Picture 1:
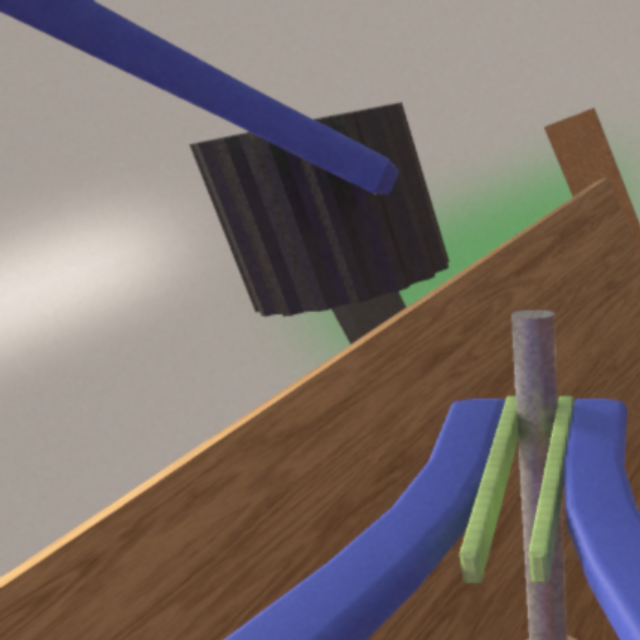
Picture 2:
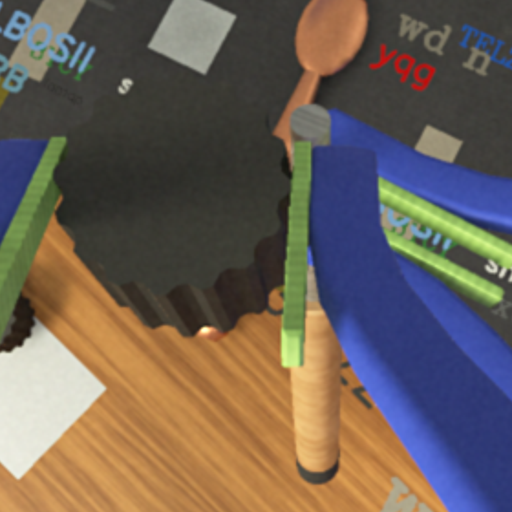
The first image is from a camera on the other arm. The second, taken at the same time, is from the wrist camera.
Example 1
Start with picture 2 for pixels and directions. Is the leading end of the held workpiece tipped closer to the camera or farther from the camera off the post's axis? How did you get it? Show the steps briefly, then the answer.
Leading end at (198, 237)
20 mm back along its center line: (175, 186)
If it were straight, that would be at (181, 153)
The difference has a component of 29.9 px closer to the camera
At about 7.26 px/mm, that's 29.9 / 7.26 = 4.1 mm
Its tail end leans asin(4.1 / 20) = 12° that way, so its leading end points farther from the camera
So: farther

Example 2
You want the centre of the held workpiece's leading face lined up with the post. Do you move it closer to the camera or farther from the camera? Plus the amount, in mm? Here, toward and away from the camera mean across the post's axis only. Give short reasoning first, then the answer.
Picture 2: leading end at (198, 237), post at (310, 120)
Picture 1: leading end at (355, 285), post at (533, 314)
Let g be the gap along the axis, d the offset away from picture 2's camera, and s the offset to the right in picture 2
s ≈ -16.8 mm
In picture 2 it looks -15.1 mm out along the axis: 0.57 g + 0.81 d + 0.07 s = -15.1
In picture 1 it looks 4.4 mm out along the axis: 0.98 g + 0.08 d - 0.18 s = 4.4
Solving: g = 3.0 mm, d = -19.3 mm
So: farther, 19.3 mm

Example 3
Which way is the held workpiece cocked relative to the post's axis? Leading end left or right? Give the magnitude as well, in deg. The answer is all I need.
right, 3°
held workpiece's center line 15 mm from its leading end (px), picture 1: (318, 177)
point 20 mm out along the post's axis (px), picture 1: (526, 163)
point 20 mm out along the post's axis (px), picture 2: (308, 31)
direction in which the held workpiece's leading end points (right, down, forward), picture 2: [-0.06, 0.31, 0.95]
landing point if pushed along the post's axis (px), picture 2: (200, 248)
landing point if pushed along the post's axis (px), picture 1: (357, 306)
